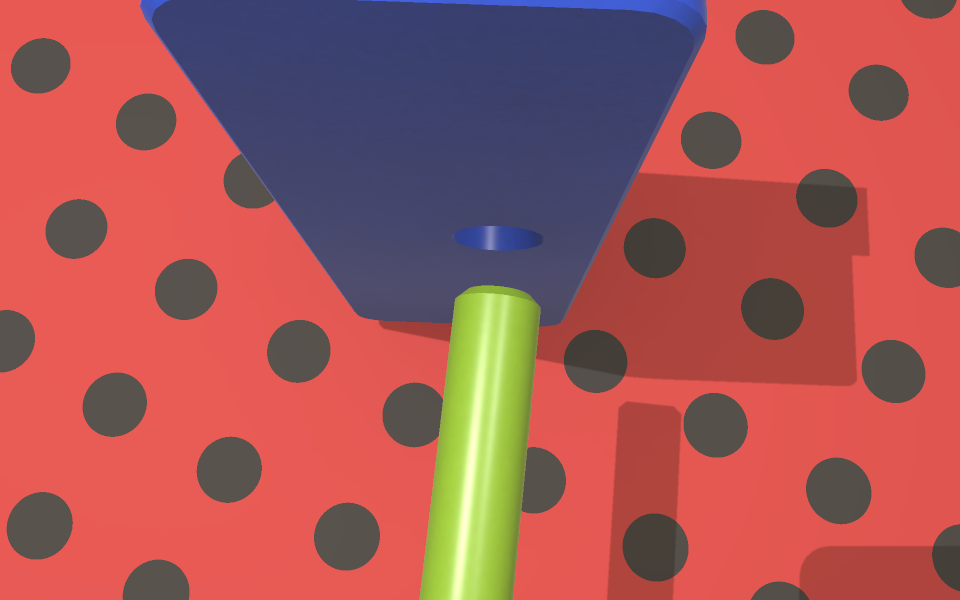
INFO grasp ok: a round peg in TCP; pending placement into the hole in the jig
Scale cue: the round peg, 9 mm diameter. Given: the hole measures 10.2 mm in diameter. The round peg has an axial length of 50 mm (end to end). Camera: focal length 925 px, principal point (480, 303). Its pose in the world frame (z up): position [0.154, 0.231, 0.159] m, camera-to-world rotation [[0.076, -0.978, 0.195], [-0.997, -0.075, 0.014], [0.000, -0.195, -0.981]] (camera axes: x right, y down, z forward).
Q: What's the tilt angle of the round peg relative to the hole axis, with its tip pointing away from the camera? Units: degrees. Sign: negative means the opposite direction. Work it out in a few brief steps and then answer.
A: If it were straight, the round peg would be seen about 78° from end-on
It's seen about 76° from end-on
Its rear end leans 78 - 76 = 2° toward the camera, so its tip points away from the camera
Final answer: 2

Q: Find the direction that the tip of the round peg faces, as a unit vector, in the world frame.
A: [1.00, -0.03, -0.04]

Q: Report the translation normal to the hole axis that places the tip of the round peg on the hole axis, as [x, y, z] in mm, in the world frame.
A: [0.0, 0.2, -3.7]

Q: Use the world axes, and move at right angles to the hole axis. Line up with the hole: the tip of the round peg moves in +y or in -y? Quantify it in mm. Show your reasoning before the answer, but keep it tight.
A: Move right ≈ -0.3 mm, along [0.04, -1.00, 0.01]
Move away from the camera ≈ 3.7 mm, along [0.00, -0.01, -1.00]
y: -0.3 × -1.0 + 3.7 × -0.01 = 0.3 mm
Final answer: +y, 0.3 mm

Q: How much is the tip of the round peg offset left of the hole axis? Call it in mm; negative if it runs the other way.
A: -0.3

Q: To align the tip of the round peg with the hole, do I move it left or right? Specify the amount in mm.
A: left, 0.3 mm

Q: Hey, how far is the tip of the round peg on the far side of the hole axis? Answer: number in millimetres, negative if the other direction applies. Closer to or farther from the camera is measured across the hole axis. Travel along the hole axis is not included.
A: -3.7

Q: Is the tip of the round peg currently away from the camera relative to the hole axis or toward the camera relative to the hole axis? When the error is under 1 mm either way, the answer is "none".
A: toward

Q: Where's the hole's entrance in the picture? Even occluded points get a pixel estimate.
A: (498, 238)

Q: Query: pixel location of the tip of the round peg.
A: (498, 294)

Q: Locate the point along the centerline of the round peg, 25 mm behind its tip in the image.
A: (472, 539)

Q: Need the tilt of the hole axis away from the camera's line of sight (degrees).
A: 75°

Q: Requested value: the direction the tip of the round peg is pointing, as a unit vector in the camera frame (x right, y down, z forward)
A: [0.11, -0.97, 0.24]

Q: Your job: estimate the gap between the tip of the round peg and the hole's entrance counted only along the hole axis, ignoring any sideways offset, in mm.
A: 7.0 mm

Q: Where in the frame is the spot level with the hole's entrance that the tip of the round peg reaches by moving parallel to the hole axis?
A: (501, 229)

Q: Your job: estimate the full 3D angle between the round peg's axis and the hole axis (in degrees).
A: 5°
